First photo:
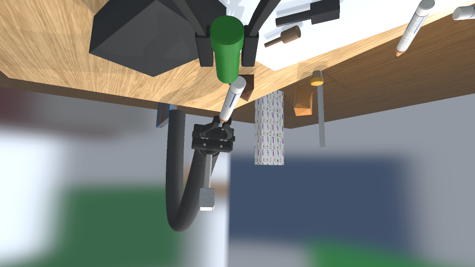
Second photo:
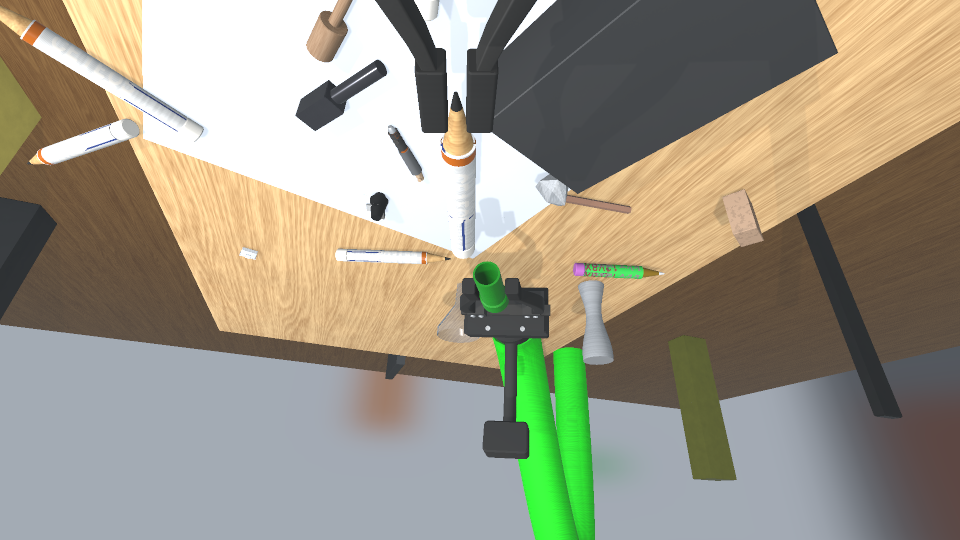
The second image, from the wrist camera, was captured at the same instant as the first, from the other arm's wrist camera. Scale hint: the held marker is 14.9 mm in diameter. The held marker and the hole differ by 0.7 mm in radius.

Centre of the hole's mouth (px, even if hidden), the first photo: [227, 73]
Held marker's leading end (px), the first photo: [239, 81]
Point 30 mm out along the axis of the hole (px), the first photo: [227, 88]
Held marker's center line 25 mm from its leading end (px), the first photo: [234, 92]
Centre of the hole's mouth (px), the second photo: [486, 273]
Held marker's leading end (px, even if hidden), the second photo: [463, 248]
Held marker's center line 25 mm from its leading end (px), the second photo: [462, 231]
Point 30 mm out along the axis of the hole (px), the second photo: [480, 255]
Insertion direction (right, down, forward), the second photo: [0.16, 0.40, 0.91]
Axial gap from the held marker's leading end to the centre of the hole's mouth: 27 mm
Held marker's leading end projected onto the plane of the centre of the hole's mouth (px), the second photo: [470, 265]
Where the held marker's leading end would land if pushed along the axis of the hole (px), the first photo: [240, 67]
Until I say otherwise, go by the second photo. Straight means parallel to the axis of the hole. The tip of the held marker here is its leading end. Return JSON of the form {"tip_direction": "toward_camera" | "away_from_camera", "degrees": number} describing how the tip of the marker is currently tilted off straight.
{"tip_direction": "away_from_camera", "degrees": 4.9}
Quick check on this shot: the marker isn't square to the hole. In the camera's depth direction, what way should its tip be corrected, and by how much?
Toward the camera, 4.9°
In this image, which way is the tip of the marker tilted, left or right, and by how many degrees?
Left, 8.1 degrees
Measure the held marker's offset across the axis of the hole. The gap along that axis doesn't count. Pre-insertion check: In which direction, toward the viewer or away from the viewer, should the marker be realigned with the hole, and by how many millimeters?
Toward the viewer, 10 mm
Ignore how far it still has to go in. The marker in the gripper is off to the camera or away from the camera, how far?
Away from the camera, 10 mm.
